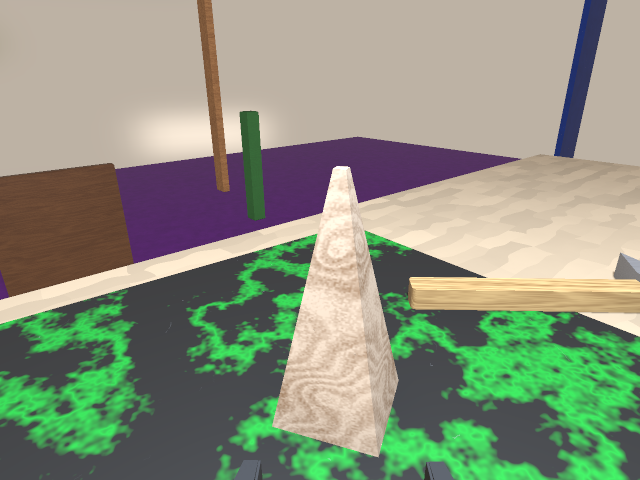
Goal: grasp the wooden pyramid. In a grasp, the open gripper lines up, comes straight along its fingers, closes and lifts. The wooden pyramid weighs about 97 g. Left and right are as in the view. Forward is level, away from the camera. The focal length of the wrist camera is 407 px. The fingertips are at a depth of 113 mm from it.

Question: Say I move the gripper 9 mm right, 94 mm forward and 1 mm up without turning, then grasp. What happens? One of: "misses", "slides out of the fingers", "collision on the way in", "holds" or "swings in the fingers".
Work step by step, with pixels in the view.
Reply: Open fingertips: [306, 298] and [398, 298]
Their height above the table: 70 mm
Way in: a finger hits the wooden pyramid at [305, 312].
Answer: collision on the way in

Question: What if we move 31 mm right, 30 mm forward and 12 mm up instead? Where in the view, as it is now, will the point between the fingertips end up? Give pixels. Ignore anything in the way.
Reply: [432, 366]

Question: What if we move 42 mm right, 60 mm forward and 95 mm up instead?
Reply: [465, 99]

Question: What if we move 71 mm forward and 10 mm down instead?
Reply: [334, 346]

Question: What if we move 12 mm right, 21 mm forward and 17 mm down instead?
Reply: [373, 453]

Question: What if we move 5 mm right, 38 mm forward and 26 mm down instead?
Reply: [350, 433]
